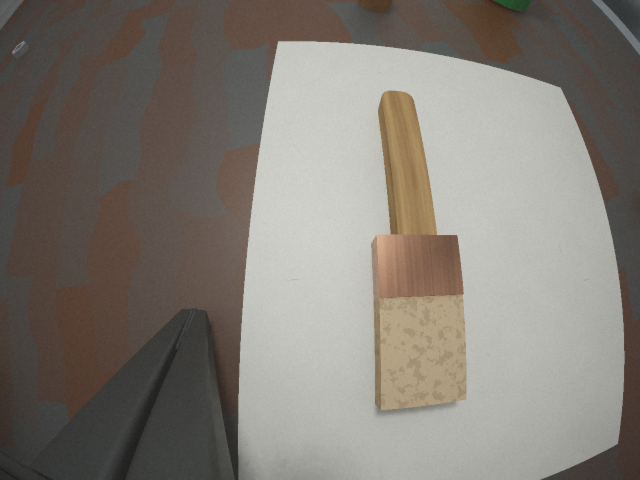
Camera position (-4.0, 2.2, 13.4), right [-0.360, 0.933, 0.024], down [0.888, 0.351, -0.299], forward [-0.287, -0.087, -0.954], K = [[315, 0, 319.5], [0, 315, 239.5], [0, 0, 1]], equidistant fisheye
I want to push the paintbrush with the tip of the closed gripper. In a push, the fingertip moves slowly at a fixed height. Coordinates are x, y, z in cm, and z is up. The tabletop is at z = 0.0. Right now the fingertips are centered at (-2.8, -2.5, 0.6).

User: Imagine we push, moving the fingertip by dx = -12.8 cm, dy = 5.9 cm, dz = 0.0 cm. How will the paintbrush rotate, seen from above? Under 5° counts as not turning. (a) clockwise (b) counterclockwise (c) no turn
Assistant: a

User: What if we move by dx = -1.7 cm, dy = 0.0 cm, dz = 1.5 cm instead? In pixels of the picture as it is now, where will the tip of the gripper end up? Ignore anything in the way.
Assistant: (201, 272)

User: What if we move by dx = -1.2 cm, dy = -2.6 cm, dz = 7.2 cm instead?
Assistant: (50, 206)
